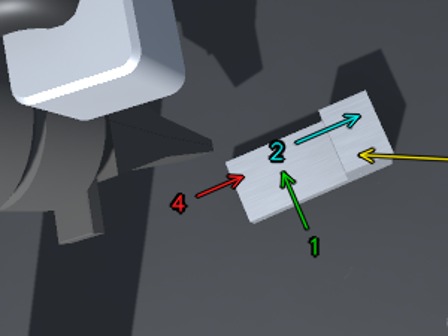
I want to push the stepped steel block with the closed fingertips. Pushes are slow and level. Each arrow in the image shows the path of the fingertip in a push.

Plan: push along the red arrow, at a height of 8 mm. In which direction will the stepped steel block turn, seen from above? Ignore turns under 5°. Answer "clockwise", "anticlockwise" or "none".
none
